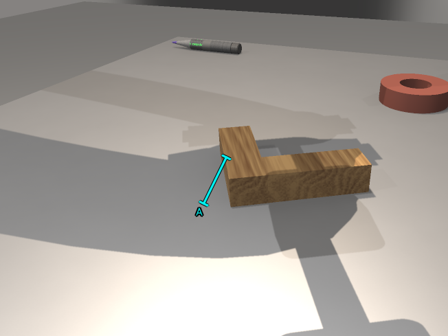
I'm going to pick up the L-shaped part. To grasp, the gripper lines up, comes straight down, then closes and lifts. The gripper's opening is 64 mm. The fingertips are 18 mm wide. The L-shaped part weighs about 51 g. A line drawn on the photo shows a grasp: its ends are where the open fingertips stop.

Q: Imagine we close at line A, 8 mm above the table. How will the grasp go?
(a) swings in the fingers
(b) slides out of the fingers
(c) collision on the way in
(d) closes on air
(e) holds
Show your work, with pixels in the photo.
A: Open fingertips: [203, 203] and [226, 157]
Way in: a finger hits the L-shaped part at [221, 141].
Answer: c
